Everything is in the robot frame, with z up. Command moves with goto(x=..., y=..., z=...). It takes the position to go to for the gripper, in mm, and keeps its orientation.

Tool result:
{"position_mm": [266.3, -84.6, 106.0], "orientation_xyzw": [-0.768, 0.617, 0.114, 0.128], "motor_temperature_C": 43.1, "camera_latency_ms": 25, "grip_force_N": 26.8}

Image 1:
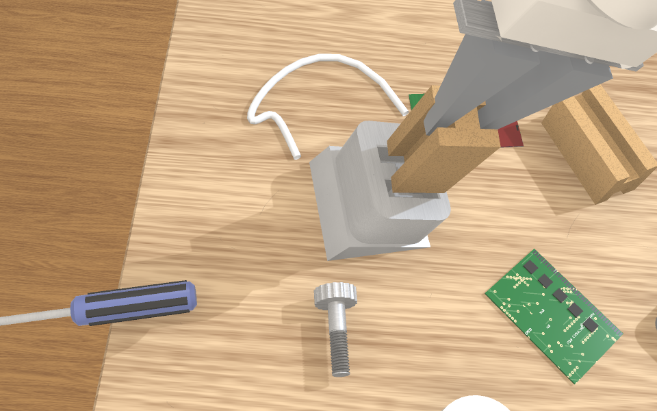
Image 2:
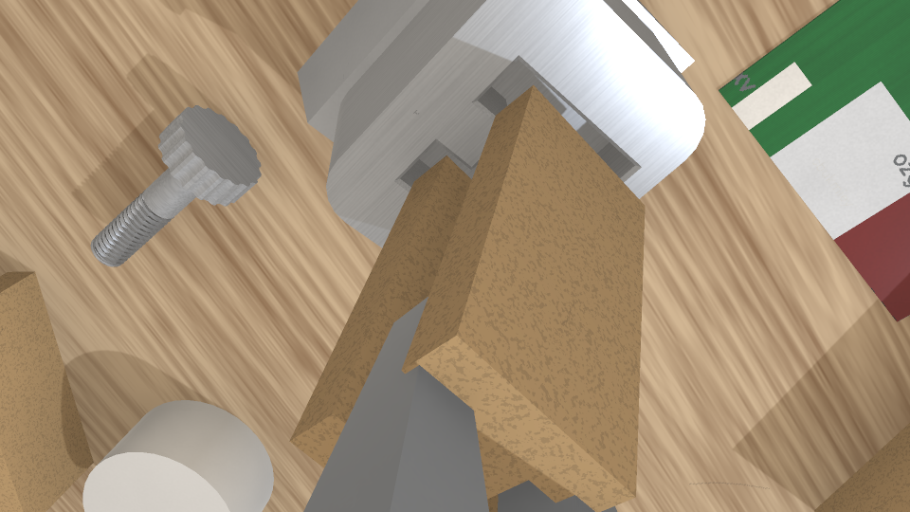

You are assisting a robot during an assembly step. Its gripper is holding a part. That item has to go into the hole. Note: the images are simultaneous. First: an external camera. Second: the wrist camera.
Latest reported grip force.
26.8 N

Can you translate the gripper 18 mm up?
goto(x=266.3, y=-84.6, z=124.0)
